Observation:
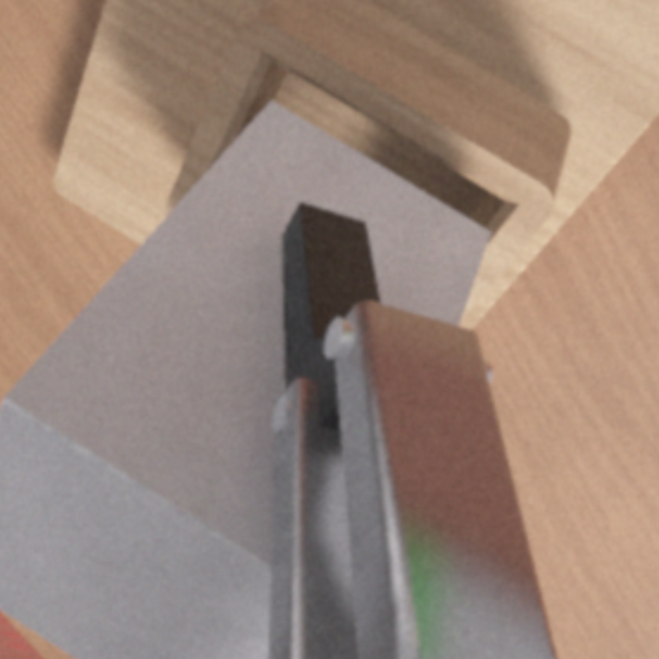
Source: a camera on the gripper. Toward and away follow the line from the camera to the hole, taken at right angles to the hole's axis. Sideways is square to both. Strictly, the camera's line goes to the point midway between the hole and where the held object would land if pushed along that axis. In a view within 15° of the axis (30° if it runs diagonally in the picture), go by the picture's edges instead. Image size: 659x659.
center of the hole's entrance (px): (326, 230)
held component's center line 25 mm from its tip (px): (283, 323)
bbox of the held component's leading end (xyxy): [190, 99, 491, 380]
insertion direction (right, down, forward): [0.39, -0.55, 0.74]
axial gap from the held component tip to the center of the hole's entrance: 6 mm
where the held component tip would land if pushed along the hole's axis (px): (336, 235)
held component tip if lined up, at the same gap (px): (317, 245)
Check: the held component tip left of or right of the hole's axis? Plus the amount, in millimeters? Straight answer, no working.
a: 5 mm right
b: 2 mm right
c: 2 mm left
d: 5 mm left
b
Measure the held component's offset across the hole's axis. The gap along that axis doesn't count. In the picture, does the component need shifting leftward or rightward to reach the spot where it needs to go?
It needs shifting leftward.
